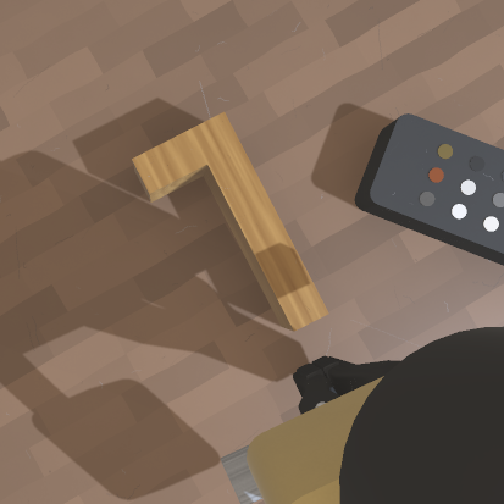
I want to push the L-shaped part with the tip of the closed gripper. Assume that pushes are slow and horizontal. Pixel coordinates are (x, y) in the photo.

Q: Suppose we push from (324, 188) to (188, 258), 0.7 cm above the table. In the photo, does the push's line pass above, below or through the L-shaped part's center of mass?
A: Below it

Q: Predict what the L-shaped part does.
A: It slides, and turns clockwise by about 50° (seen from above).
